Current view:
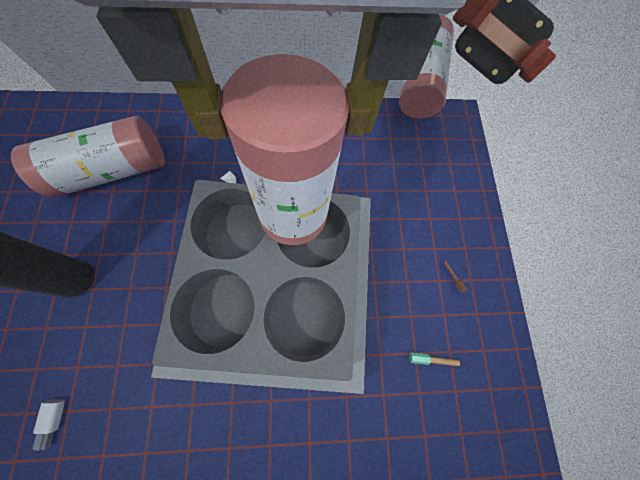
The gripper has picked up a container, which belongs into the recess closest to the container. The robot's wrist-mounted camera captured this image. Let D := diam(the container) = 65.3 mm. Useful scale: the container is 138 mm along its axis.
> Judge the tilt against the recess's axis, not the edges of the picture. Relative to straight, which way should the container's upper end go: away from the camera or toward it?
Its upper end should go toward the camera.
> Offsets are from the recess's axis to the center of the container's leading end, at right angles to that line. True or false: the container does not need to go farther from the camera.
True
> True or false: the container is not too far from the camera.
False
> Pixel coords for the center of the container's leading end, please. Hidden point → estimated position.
[293, 214]
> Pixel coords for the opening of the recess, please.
[313, 230]
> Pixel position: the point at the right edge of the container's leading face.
[324, 213]
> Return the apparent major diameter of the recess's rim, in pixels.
74 px
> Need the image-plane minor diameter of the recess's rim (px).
70 px
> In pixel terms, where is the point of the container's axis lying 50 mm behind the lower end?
[291, 187]
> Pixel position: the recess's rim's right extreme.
[349, 229]
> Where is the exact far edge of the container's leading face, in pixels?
[292, 187]
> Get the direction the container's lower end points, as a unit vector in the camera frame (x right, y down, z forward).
[-0.07, 0.35, 0.93]
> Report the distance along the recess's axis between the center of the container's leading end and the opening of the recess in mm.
Unclear from this far: probably 0 to 15 mm. A closer look would help.
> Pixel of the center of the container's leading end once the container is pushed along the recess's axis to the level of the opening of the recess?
[293, 215]
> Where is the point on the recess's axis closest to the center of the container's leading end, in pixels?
[313, 229]
